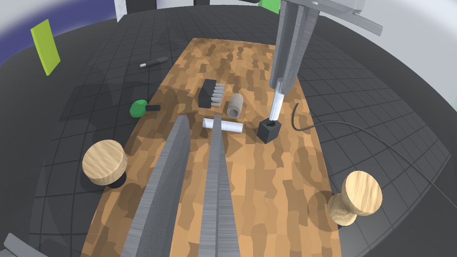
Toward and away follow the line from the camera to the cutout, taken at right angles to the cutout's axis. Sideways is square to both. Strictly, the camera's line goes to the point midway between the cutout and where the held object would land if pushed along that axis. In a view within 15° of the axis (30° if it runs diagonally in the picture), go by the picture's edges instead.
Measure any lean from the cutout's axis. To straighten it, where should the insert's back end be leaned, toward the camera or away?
It should be leaned toward the camera.
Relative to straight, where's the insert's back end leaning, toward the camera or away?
It's leaning away from the camera.
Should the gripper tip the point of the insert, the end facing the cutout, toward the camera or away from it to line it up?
Away from it
